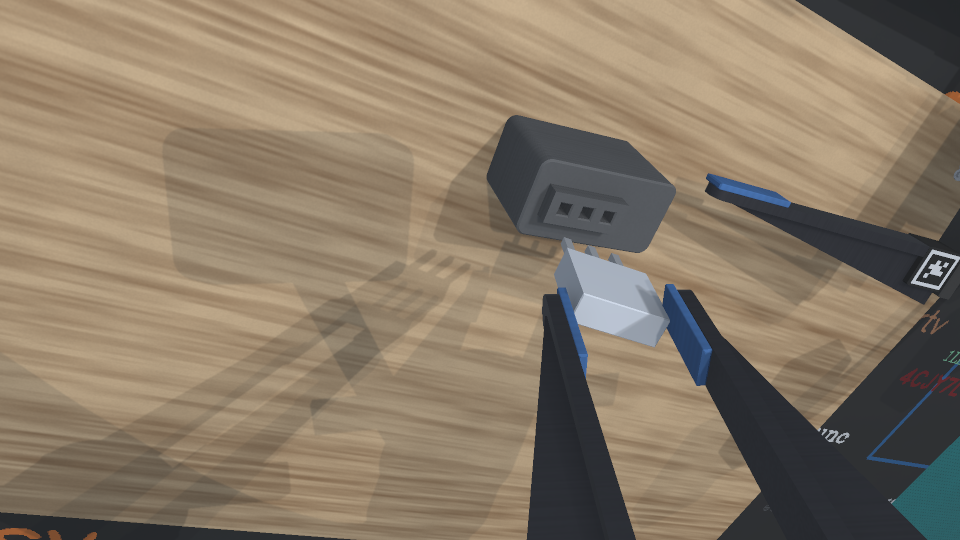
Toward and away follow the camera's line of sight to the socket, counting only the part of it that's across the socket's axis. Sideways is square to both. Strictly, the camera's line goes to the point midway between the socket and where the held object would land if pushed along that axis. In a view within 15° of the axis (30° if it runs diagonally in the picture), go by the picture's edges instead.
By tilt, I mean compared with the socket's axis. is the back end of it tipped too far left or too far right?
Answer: left

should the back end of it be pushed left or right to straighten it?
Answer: right

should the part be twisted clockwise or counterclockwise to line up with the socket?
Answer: counterclockwise

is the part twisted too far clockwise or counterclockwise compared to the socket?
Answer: clockwise

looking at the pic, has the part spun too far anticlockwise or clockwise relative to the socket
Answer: clockwise

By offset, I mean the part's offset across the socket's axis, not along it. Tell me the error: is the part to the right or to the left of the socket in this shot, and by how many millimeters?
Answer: To the left, 5.8 millimeters

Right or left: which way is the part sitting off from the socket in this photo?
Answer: left

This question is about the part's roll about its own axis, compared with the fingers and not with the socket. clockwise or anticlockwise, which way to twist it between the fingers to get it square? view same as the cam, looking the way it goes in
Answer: anticlockwise

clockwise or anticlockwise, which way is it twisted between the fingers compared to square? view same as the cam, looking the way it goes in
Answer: clockwise

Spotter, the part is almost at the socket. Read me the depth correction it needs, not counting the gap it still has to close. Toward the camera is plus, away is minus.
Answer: +1.0 mm

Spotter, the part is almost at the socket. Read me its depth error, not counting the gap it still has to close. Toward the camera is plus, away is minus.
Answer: -1.0 mm

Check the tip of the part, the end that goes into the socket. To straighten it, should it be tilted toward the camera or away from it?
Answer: Toward the camera
